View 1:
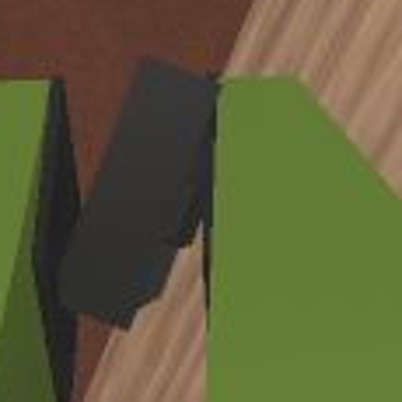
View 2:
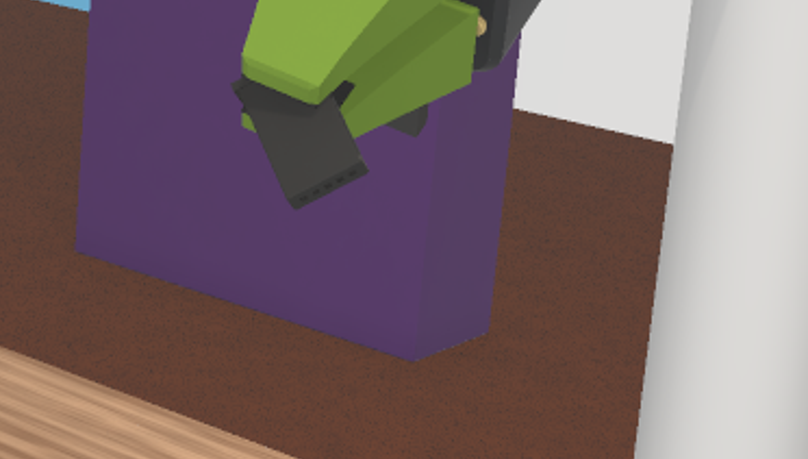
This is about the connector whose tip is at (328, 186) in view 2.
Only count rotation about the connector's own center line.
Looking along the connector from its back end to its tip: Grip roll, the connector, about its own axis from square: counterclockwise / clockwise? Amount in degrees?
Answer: 22.0° clockwise
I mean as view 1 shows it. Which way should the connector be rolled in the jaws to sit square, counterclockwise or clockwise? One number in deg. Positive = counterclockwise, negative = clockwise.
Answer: 22.0
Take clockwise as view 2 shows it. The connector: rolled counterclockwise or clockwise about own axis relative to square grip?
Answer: counterclockwise
